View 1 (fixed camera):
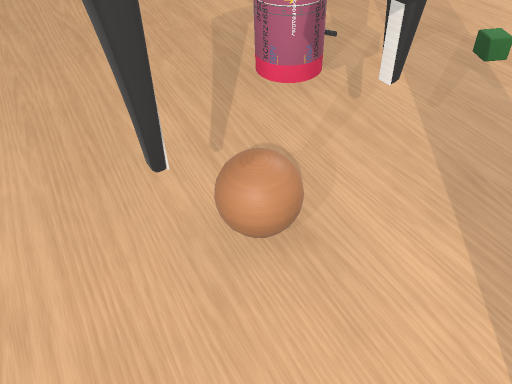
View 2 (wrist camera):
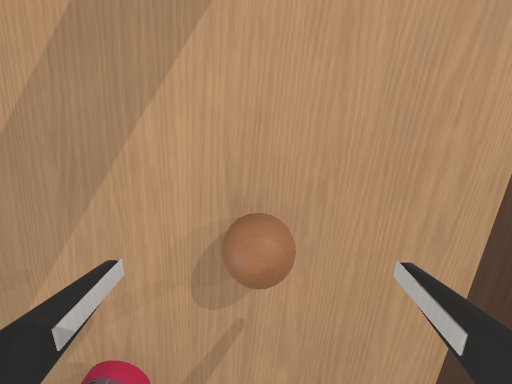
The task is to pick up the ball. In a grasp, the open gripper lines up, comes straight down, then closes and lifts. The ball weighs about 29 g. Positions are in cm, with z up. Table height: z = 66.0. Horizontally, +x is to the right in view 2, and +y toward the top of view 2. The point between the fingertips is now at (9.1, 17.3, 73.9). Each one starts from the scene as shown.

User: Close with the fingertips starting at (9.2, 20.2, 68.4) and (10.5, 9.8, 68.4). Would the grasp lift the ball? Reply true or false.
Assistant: true

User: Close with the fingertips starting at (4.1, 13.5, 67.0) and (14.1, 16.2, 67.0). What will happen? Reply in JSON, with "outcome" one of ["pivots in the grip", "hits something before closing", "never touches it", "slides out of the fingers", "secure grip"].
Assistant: {"outcome": "secure grip"}

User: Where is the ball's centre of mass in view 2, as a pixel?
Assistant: (258, 249)

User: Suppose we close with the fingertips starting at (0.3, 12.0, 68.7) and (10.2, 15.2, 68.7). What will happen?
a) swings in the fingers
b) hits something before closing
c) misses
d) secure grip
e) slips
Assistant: b

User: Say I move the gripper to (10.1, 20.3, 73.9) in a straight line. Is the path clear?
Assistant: Yes

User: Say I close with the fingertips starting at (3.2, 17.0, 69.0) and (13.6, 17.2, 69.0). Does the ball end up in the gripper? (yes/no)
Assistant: no

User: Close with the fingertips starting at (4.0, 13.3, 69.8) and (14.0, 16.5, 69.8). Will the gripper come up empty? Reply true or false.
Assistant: true

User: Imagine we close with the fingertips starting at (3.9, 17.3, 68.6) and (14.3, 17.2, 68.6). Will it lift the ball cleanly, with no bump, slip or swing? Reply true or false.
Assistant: false

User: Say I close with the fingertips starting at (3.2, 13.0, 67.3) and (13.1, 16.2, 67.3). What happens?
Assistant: It's held firmly, and lifts cleanly.

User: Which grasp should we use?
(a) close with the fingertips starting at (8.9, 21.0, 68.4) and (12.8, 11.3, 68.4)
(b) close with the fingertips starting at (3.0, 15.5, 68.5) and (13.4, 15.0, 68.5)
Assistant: (b)

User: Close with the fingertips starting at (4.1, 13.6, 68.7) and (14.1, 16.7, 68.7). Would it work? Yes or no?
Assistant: Yes

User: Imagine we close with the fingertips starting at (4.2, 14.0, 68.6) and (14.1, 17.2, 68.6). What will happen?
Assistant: It's held firmly, and lifts cleanly.
